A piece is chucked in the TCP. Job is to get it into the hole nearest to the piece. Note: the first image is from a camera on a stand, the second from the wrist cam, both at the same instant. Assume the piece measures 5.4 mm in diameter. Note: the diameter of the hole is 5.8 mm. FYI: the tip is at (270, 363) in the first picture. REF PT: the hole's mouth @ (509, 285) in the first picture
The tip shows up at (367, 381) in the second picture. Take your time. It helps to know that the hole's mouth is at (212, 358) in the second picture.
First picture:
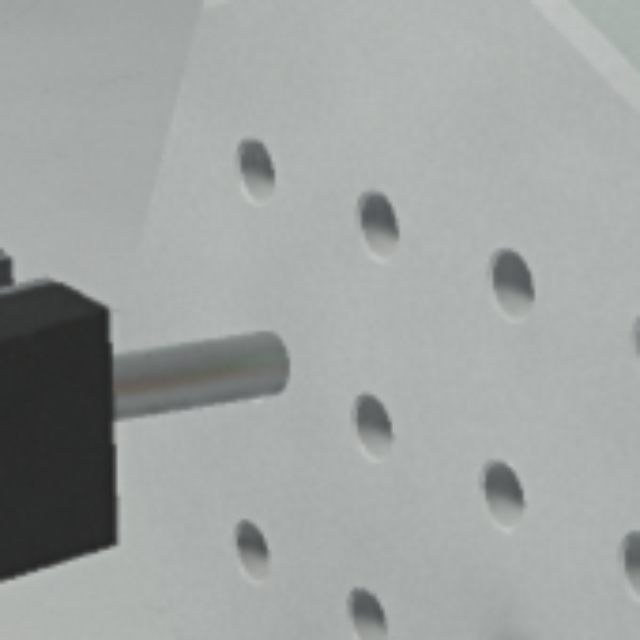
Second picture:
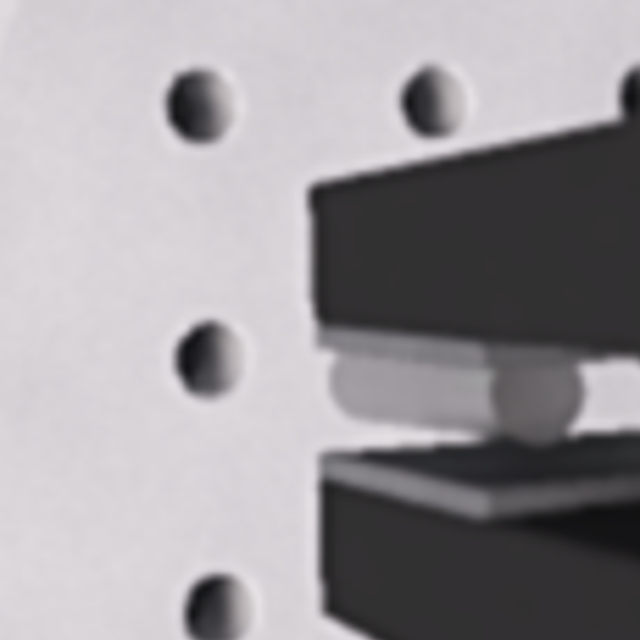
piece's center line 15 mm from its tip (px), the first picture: (119, 386)

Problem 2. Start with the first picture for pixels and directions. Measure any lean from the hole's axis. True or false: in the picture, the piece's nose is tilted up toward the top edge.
False

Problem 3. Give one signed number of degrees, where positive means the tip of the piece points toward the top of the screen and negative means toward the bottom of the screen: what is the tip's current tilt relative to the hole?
-3
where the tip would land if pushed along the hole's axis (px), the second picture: (240, 364)
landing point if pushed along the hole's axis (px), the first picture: (505, 308)
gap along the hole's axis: 24.3 mm

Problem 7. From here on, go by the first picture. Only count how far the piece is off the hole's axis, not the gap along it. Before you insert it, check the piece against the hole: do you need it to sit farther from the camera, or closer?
Closer

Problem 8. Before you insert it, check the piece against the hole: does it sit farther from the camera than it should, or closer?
Farther
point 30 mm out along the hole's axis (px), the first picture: (216, 352)
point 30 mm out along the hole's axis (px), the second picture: (370, 379)

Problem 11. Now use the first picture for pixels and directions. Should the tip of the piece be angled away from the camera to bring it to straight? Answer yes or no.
no

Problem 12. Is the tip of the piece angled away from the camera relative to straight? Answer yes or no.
yes
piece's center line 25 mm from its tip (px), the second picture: (515, 390)

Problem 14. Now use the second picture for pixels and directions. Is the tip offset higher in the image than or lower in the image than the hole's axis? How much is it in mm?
lower, 0.1 mm

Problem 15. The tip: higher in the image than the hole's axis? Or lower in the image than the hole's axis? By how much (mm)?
lower, 0.1 mm
